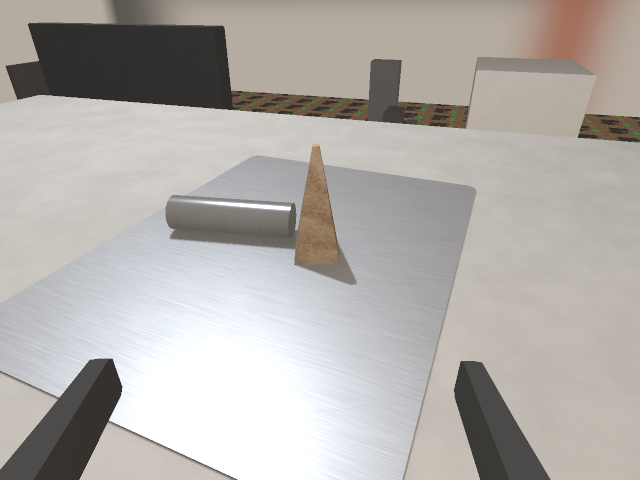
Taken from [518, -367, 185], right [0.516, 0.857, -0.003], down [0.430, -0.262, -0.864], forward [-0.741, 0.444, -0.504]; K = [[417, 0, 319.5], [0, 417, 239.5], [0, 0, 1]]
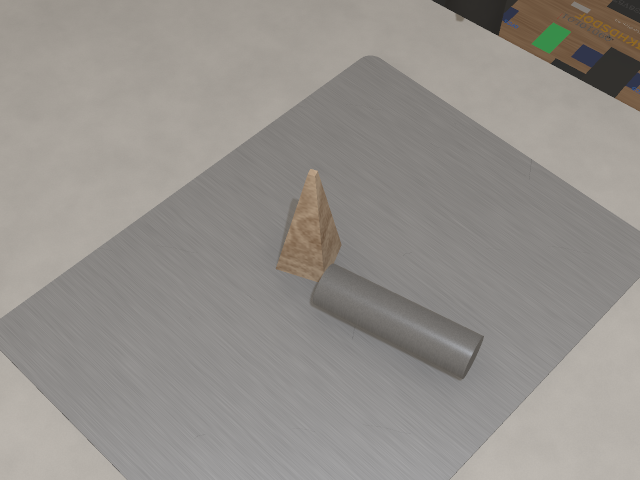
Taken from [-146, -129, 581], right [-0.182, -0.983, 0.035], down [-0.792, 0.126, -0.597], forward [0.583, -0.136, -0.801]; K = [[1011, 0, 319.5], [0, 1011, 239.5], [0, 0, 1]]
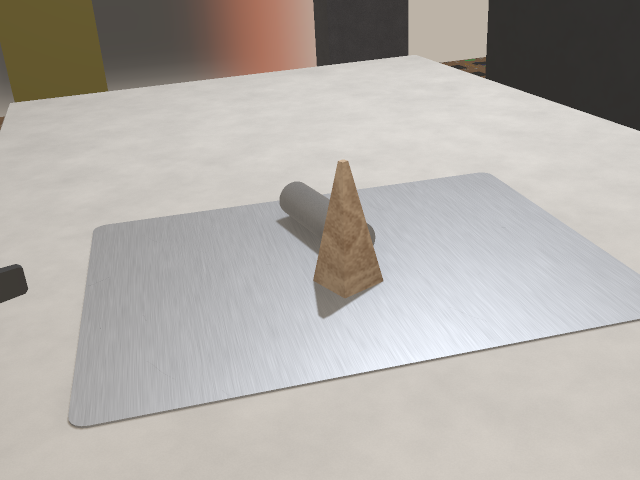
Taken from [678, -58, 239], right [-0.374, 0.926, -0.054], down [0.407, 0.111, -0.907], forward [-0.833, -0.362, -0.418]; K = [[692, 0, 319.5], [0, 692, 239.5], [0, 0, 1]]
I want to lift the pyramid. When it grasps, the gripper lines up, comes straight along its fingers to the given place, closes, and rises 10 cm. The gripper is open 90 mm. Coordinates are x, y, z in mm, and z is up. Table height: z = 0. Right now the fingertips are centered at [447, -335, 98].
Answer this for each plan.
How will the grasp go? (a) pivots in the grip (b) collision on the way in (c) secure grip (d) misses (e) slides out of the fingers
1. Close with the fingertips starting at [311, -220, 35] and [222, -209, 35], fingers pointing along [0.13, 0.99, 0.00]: b
